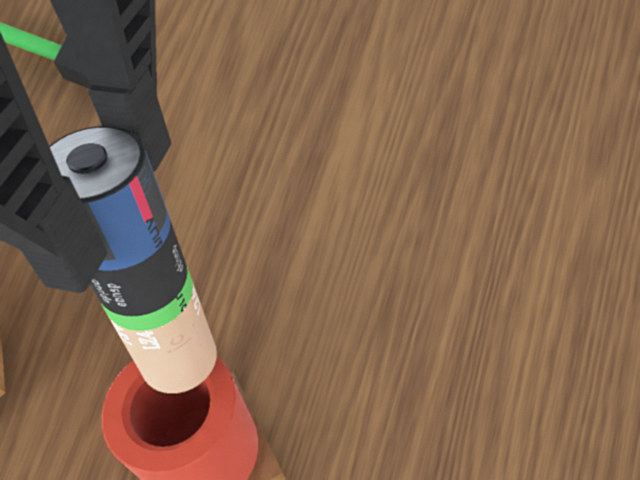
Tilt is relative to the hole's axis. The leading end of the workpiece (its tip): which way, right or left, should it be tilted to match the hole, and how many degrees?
Right, 1.6°
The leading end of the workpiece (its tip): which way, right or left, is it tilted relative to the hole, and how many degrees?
Left, 1.6°
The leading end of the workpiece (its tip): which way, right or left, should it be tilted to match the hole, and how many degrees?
Right, 1.6°
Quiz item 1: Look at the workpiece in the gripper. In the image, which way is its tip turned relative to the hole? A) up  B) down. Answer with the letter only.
B
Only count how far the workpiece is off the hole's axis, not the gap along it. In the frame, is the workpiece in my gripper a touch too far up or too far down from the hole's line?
up
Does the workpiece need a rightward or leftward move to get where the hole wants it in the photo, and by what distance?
Leftward, 2.4 mm
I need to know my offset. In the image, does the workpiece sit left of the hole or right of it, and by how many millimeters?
Right of it, 2.4 mm
